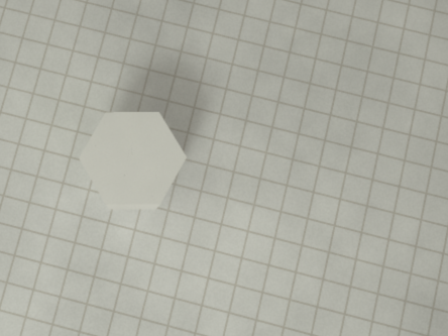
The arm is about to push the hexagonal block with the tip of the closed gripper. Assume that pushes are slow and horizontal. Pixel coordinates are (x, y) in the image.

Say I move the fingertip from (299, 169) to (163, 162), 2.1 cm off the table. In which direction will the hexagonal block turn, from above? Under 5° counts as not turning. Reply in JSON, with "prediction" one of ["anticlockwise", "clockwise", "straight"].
{"prediction": "straight"}

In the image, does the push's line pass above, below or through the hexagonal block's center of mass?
Through it

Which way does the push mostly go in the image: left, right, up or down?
left
